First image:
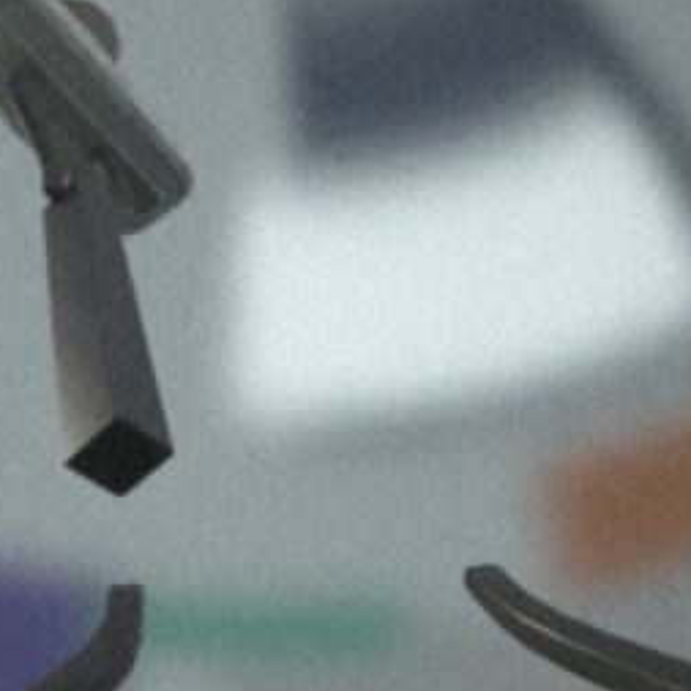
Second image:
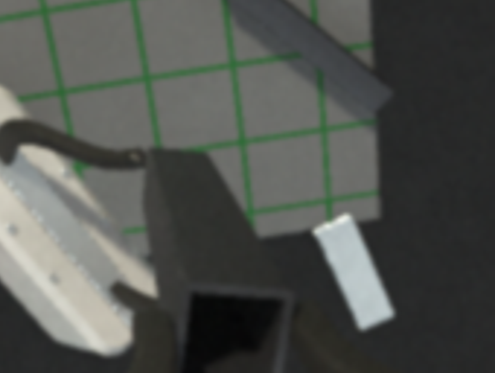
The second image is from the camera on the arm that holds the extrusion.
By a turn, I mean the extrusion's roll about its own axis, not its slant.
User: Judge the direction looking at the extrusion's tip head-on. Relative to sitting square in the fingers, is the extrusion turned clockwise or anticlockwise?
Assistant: anticlockwise
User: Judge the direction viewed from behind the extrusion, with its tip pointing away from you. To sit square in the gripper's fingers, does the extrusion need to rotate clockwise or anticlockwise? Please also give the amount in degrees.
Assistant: 7° anticlockwise
